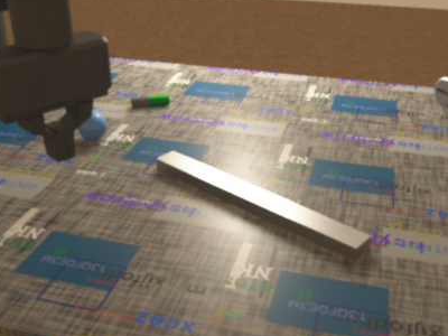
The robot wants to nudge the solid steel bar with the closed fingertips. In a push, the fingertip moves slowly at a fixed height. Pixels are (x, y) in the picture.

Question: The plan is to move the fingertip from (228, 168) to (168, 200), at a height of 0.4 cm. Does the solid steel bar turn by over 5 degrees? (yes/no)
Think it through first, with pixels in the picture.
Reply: In the picture, it goes mostly left.
The center of mass is at (251, 198).
The push's line passes above the center of mass.
Pushing left, above the center of mass, turns it counterclockwise.
Answer: yes
